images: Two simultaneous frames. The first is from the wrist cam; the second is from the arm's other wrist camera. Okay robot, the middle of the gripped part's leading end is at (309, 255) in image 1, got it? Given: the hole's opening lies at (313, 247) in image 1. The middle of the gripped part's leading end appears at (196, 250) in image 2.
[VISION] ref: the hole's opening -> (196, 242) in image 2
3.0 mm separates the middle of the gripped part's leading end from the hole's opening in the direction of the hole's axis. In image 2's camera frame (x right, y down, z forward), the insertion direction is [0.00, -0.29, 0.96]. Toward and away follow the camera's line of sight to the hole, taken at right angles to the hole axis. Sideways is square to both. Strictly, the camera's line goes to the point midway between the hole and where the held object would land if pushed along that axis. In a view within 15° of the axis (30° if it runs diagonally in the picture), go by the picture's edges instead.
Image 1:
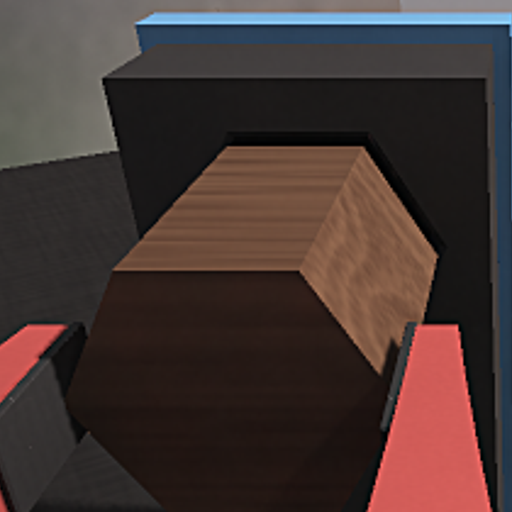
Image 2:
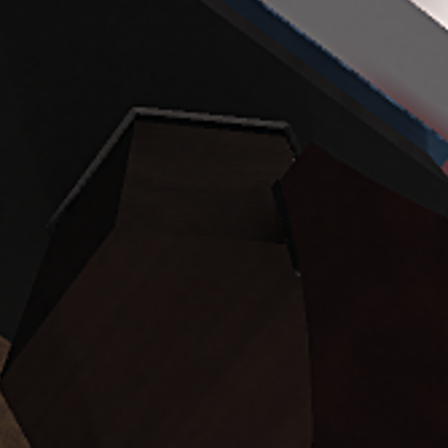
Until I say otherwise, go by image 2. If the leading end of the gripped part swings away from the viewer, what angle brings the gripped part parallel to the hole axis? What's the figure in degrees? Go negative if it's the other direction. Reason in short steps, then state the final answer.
Leading end at (196, 250)
30 mm back along its center line: (199, 351)
If it were straight, that would be at (199, 351)
The difference has a component of 0.2 px toward the viewer
At about 8.93 px/mm, that's 0.2 / 8.93 = 0.0 mm
Its tail end leans asin(0.0 / 30) = 0° that way
So: 0

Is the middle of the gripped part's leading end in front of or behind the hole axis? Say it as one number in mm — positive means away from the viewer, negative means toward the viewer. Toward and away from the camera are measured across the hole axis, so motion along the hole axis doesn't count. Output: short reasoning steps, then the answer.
Image 2: leading end at (196, 250), hole at (196, 242)
Image 1: leading end at (309, 255), hole at (313, 247)
Let g be the gap along the axis, d the offset away from image 2's camera, and s the offset to the right in image 2
s ≈ -0.1 mm
In image 2 it looks 1.0 mm out along the axis: 0.34 g + 0.94 d = 1.0
In image 1 it looks 1.3 mm out along the axis: 0.44 g - 0.84 d - 0.32 s = 1.3
Solving: g = 2.9 mm, d = 0.0 mm
So: 0.0
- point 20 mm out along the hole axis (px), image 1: (282, 307)
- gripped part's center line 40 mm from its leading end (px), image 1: (235, 400)
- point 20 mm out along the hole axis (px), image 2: (198, 302)
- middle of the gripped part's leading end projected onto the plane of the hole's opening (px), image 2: (196, 243)
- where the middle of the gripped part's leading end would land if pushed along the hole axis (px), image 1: (313, 247)

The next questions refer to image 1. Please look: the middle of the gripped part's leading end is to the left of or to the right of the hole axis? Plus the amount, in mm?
right, 0.1 mm

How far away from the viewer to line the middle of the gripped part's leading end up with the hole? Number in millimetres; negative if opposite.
0.0
